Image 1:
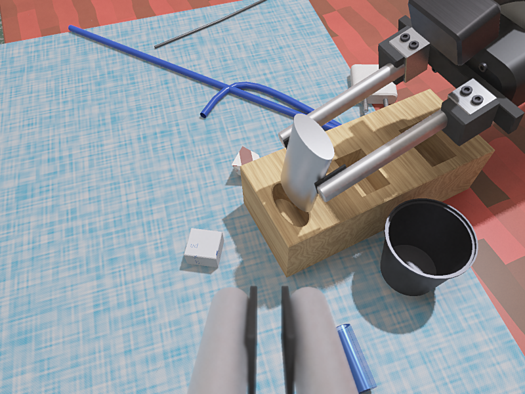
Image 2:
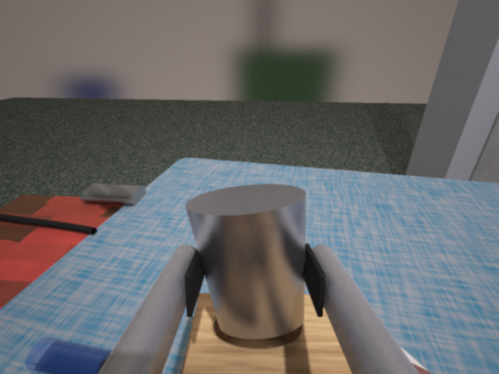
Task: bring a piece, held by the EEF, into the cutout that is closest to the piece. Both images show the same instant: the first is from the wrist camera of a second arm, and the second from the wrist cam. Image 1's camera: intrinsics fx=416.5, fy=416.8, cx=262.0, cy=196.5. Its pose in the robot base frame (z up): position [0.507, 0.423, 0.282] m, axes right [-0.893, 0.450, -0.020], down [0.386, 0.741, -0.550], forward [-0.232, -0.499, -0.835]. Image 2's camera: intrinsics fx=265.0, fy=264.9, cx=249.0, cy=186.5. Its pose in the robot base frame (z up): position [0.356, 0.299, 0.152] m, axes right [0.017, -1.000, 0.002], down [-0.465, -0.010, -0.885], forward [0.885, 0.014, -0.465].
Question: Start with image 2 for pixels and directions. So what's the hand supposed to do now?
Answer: Swing the piece's top 6° right and 4° farther from the camera, pivoting on its tip. Twist it 3° clockwise, as seen from its top. Move the piece 1.5 mm left and 4.6 mm farther from the camera. Then push it straight in.
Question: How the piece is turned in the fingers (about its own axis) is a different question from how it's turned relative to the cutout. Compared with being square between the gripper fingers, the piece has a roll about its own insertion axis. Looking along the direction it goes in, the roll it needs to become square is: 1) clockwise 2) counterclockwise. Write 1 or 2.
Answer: 1
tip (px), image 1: [296, 191]
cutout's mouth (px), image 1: [290, 203]
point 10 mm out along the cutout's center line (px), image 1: [291, 195]
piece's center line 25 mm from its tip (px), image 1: [303, 169]
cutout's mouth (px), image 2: [257, 324]
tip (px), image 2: [261, 320]
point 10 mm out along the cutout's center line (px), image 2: [257, 308]
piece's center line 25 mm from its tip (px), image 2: [255, 277]
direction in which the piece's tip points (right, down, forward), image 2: [0.10, 0.85, 0.53]
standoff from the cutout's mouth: 9.4 mm
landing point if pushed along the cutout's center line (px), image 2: [260, 335]
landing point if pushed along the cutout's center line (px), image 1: [295, 199]
